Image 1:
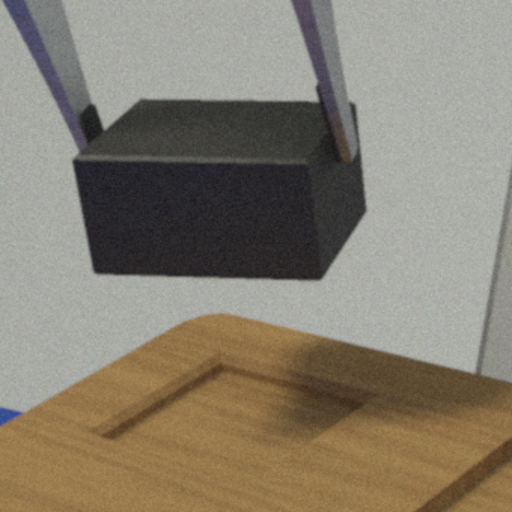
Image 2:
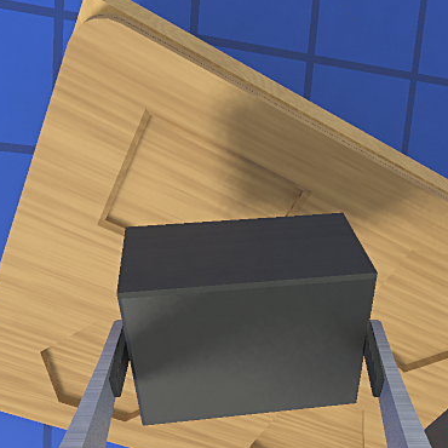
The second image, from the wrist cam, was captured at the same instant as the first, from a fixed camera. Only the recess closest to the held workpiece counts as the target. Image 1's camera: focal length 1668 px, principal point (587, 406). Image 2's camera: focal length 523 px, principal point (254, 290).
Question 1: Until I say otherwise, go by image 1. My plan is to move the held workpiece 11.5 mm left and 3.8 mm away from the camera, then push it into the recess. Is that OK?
No. Tilt the held workpiece's tail end 6 degrees left, pivoting on its leading end. Twist it 29 degrees clockwise, as seen from its tail end. Then make that move, and guide it straight in.
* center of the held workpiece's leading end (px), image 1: (235, 244)
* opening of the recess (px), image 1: (232, 413)
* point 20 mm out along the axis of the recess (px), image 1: (214, 345)
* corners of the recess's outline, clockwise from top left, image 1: (97, 430), (219, 356), (368, 396), (247, 478)
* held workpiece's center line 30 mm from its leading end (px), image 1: (218, 127)
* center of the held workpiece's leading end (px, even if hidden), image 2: (238, 284)
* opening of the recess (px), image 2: (203, 208)
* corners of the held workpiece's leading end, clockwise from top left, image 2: (129, 228), (338, 214), (326, 329), (148, 345)
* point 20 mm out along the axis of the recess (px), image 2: (200, 238)
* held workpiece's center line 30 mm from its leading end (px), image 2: (251, 357)
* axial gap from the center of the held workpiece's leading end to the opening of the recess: 46.9 mm
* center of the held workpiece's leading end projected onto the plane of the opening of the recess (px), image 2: (237, 204)
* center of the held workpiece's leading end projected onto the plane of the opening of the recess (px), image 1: (277, 408)
